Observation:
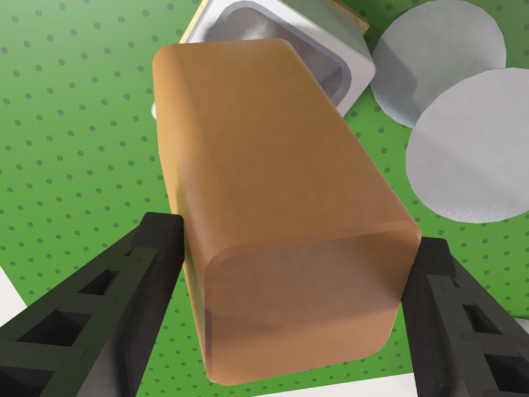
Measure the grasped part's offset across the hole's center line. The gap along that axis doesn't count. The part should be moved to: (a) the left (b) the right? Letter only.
b
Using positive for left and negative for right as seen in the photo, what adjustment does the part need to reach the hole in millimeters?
-8.3 mm
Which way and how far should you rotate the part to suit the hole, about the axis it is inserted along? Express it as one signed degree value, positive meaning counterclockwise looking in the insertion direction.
-29.8°
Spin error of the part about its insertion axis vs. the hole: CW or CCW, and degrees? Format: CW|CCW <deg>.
CCW 29.8
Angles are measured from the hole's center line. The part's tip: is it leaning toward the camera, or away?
toward
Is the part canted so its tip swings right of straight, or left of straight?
Left
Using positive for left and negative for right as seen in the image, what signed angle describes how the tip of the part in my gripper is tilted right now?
17.6°
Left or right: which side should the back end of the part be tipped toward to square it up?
Left
